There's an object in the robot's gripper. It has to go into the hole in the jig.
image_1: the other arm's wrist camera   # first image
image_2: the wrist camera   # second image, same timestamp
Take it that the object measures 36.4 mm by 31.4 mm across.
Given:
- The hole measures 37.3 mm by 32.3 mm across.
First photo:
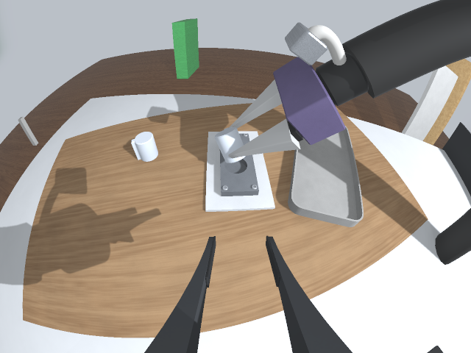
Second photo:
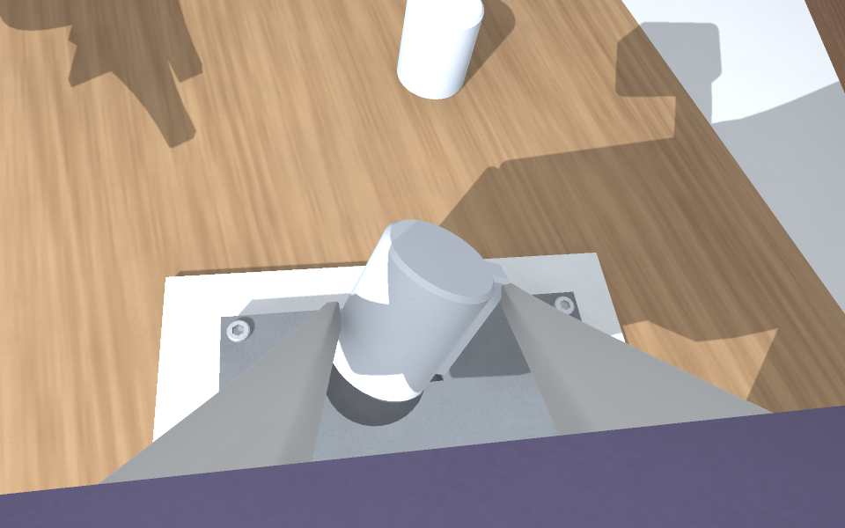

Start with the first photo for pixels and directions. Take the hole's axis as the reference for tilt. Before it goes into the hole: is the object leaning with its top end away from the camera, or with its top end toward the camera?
away

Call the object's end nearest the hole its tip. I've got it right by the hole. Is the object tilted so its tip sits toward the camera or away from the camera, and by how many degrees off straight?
Tip toward the camera, 22°

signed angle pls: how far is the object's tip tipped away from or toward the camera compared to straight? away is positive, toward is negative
-22°

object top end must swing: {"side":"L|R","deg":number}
{"side":"R","deg":25}

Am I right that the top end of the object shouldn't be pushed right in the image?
No

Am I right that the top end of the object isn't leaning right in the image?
Yes
